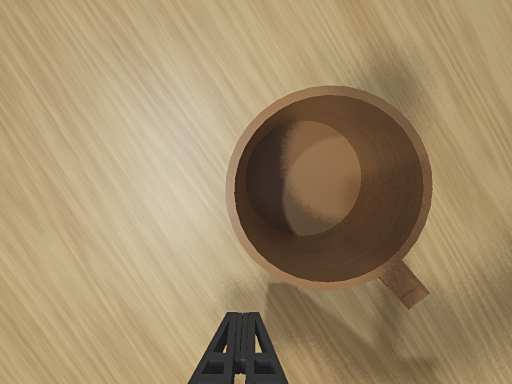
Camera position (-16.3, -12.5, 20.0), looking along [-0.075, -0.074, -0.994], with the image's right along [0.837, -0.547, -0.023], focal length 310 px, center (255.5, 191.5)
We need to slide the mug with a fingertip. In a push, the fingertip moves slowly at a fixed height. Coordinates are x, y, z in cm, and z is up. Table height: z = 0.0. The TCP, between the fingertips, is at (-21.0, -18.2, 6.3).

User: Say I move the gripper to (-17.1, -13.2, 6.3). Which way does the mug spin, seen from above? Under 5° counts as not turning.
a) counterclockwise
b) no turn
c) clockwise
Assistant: c

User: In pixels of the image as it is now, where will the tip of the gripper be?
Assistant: (255, 183)
